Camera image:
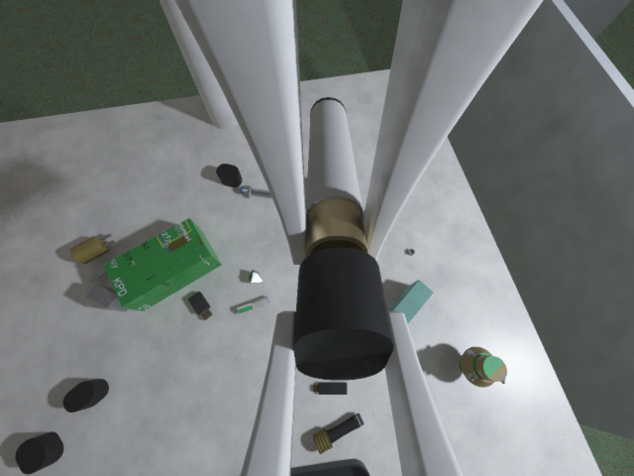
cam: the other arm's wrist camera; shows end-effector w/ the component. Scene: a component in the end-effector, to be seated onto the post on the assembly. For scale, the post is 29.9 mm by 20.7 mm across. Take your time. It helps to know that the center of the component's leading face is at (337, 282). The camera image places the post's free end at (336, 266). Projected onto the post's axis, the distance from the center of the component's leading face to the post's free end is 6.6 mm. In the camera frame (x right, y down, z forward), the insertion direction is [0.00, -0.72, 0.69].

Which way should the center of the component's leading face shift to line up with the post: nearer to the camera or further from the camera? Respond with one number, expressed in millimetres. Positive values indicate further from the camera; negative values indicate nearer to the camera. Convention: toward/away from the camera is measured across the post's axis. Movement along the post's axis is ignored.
-1
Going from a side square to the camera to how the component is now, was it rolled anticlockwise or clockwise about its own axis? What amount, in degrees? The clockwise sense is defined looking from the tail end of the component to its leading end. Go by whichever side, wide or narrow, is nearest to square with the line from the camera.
5 degrees clockwise
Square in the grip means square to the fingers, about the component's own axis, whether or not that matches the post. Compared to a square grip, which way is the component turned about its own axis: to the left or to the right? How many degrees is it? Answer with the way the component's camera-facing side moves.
0 degrees
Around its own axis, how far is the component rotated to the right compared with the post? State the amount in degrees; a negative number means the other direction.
0
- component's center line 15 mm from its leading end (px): (339, 323)
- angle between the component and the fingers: 1 degree
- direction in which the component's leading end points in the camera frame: [0.01, -0.72, 0.69]
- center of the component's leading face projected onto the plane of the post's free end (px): (336, 267)
